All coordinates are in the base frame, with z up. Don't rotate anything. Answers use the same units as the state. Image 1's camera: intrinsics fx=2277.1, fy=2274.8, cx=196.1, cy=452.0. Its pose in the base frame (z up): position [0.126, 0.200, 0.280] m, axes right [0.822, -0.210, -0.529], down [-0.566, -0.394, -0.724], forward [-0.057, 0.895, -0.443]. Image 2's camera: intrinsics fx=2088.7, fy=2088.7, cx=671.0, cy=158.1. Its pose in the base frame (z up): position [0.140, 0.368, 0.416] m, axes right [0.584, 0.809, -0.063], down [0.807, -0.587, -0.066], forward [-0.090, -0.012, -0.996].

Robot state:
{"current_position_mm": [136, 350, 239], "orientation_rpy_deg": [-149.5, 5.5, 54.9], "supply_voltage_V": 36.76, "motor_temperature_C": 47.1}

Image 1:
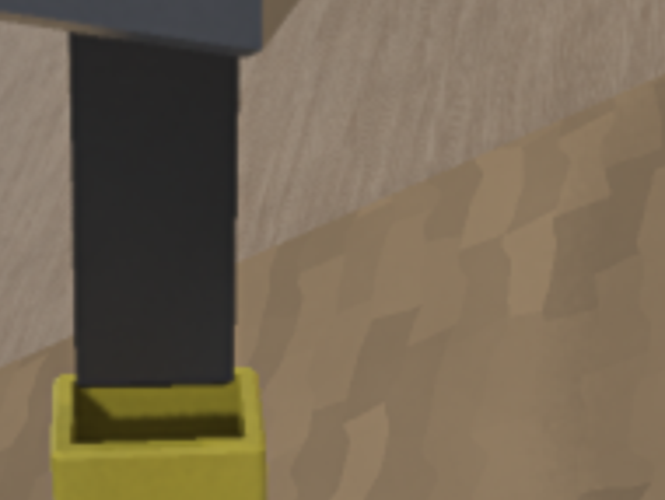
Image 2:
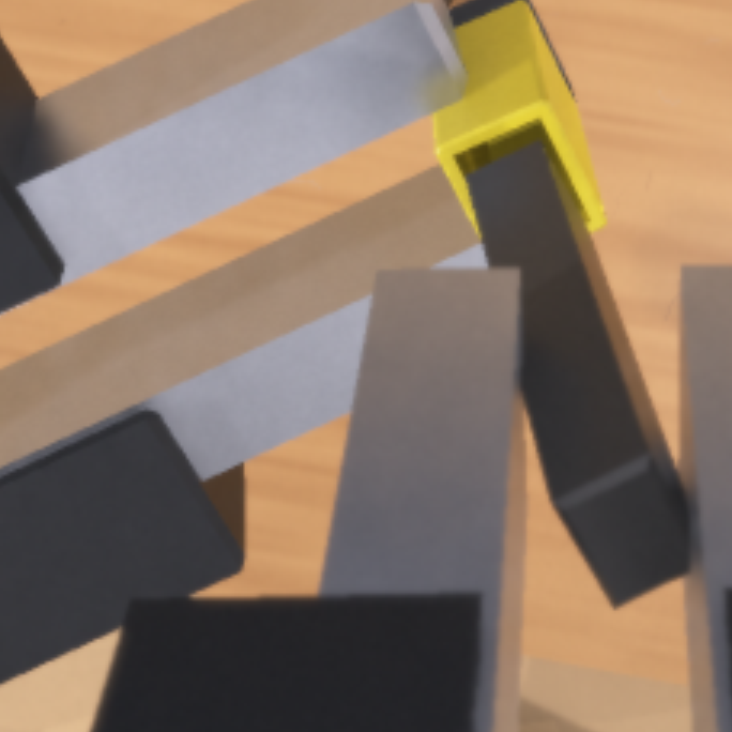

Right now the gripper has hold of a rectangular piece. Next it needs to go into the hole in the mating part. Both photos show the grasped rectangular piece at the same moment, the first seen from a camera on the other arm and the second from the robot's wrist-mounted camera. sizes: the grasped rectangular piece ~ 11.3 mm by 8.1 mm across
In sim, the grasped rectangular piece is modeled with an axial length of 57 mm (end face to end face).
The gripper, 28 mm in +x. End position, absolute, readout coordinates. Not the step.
[164, 350, 239]

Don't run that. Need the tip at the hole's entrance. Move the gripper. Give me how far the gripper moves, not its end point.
[-2, 0, -3]
